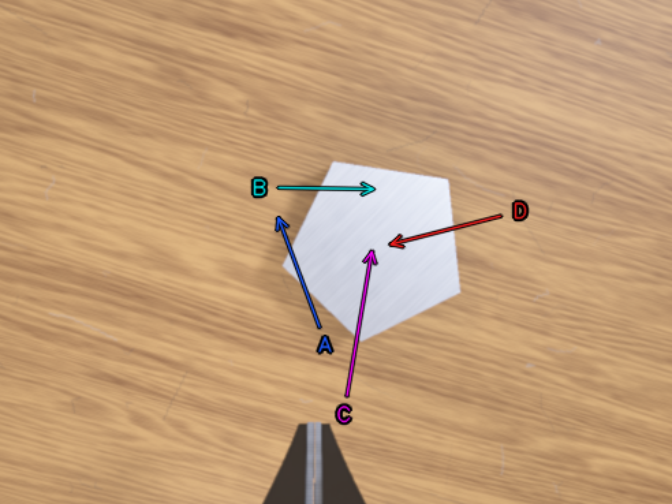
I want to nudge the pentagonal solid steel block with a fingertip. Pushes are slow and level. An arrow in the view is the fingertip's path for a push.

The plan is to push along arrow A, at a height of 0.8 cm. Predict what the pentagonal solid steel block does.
It slides, and turns clockwise by about 20° (seen from above).

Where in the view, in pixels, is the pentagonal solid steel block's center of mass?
[374, 247]

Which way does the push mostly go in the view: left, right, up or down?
up

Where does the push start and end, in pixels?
From [319, 327] to [278, 218]
